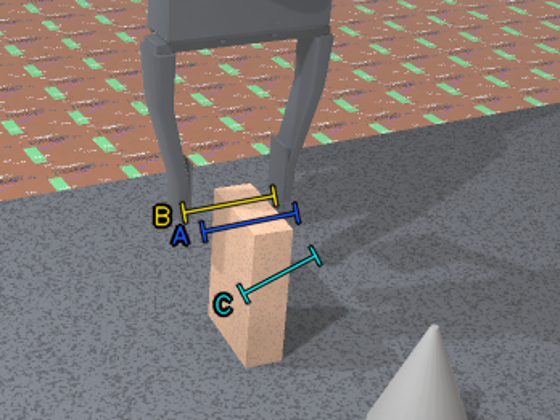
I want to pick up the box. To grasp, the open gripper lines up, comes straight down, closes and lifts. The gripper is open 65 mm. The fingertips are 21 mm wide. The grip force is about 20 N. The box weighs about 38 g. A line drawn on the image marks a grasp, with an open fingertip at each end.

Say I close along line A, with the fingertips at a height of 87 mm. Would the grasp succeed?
Yes
